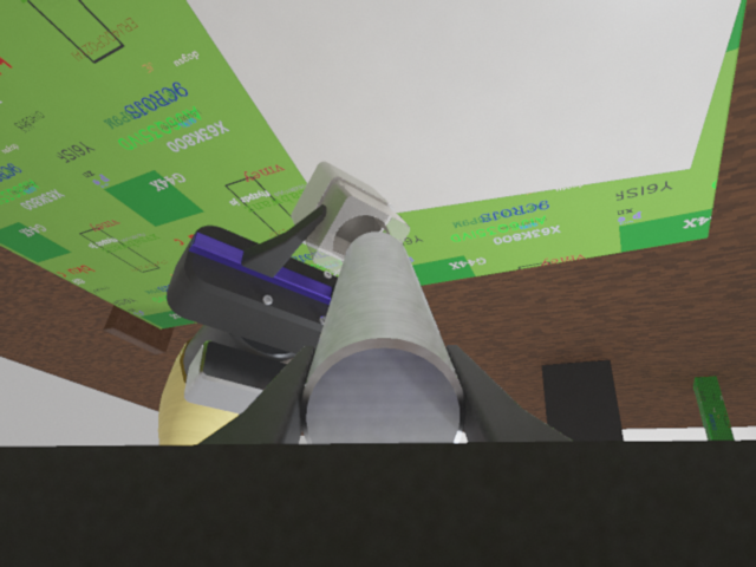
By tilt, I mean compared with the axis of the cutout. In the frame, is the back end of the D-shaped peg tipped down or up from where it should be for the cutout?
up

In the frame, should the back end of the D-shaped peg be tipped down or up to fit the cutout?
down

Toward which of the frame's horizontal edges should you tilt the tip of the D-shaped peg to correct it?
Toward the top edge

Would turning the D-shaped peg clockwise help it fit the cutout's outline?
Yes.

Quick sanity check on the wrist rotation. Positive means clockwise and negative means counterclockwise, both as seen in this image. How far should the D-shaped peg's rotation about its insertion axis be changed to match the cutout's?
30°

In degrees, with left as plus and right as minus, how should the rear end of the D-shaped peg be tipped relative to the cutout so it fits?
-16°

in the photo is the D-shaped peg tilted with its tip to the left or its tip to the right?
right

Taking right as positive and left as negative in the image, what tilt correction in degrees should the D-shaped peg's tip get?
-16°
